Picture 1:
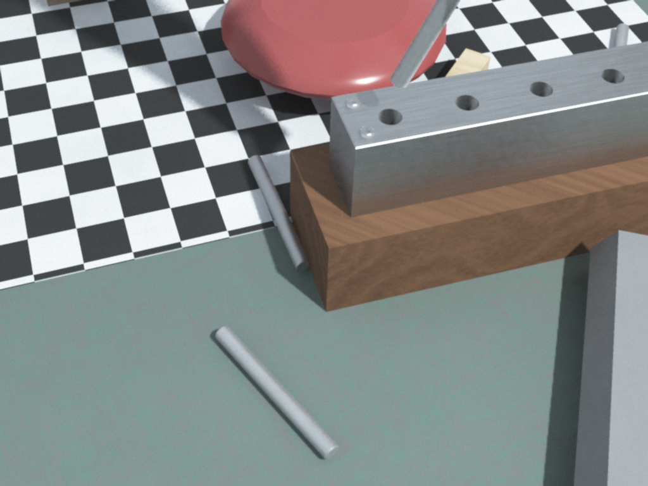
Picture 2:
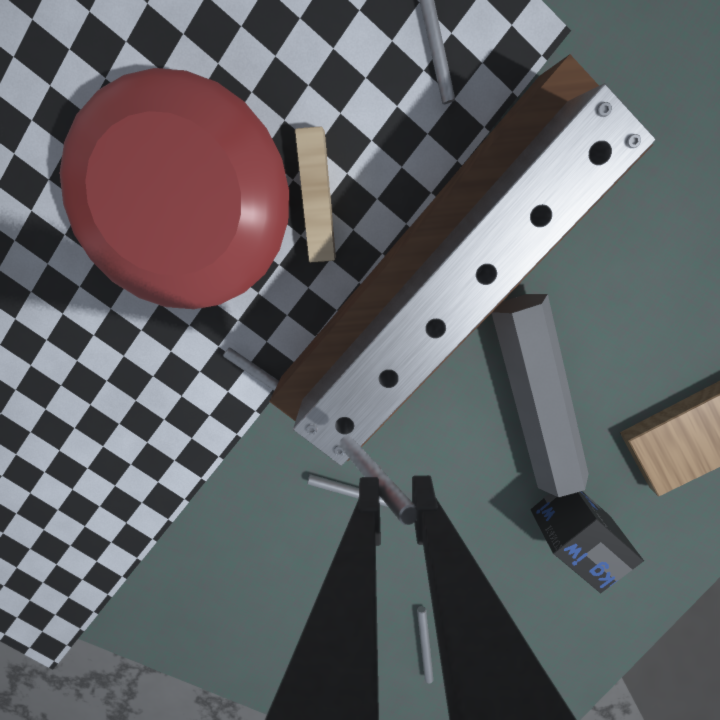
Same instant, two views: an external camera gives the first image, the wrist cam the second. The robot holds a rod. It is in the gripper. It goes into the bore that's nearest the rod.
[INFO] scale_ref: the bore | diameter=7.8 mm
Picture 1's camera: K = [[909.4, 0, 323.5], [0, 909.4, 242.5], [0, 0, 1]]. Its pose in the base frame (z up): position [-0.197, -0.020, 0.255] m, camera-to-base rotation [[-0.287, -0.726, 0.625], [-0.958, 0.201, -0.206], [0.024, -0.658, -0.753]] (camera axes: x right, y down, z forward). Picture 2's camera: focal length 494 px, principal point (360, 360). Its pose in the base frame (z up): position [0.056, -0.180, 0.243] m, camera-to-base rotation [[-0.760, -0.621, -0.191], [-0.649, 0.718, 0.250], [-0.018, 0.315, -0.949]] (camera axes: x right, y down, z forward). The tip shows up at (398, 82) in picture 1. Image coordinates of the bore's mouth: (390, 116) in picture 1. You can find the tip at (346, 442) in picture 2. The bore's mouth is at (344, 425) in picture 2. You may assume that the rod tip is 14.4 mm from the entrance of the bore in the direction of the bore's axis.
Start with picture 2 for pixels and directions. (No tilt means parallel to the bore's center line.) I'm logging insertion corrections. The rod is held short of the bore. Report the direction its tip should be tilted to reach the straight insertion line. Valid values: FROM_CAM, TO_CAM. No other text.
TO_CAM
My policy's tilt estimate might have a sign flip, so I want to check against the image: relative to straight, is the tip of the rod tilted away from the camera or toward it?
The tip is tilted away from the camera.
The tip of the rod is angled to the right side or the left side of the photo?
It is angled to the left side.
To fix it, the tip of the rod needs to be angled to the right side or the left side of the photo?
It needs to be angled to the right side.
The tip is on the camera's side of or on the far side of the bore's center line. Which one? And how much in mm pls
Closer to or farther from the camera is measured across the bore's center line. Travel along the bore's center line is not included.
0 mm
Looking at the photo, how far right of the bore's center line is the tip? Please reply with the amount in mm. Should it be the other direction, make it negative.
1
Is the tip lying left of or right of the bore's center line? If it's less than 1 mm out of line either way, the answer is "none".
right
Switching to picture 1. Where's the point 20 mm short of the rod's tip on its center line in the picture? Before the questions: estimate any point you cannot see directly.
(427, 34)
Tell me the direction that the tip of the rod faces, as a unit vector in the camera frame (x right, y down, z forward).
[-0.37, 0.57, 0.74]
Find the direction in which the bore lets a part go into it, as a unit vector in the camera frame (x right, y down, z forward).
[-0.02, 0.66, 0.75]
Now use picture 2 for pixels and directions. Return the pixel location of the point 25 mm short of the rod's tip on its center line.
(368, 467)
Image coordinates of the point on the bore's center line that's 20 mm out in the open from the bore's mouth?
(341, 450)
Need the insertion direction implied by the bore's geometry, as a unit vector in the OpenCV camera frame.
[0.02, -0.31, 0.95]
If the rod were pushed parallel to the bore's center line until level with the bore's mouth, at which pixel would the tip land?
(348, 425)
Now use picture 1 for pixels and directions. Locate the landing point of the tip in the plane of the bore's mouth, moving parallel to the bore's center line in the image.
(394, 118)
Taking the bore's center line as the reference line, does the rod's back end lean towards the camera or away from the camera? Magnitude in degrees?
1° towards
